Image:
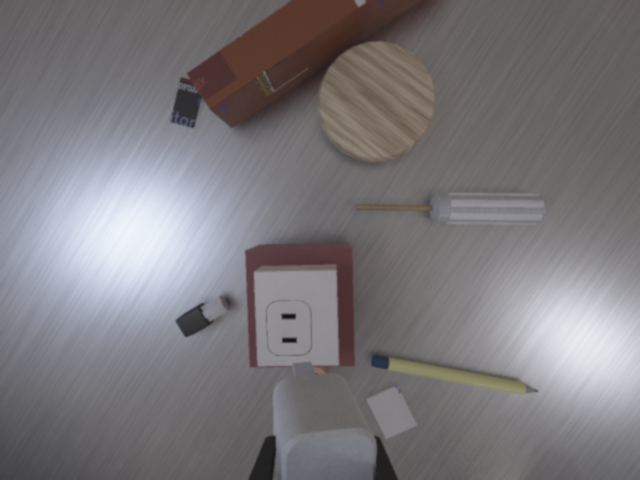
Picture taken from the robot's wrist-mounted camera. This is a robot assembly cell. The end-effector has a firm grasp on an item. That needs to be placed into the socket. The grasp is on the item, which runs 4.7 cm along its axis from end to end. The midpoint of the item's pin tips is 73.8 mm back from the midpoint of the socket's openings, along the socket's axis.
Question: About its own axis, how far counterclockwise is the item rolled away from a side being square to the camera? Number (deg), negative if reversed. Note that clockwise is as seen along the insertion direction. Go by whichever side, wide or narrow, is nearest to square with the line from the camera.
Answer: -14.6

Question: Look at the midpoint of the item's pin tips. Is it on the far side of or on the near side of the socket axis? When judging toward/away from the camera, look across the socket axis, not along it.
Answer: near side

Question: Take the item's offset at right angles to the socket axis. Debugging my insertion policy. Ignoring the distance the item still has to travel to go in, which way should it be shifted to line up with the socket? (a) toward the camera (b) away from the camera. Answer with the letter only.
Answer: b
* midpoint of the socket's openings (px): [289, 328]
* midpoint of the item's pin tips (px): [301, 381]
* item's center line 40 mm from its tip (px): [324, 462]
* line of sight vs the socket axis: 17.4°
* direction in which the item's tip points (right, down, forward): [-0.18, -0.14, 0.97]
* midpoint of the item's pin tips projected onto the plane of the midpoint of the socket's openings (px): [312, 322]
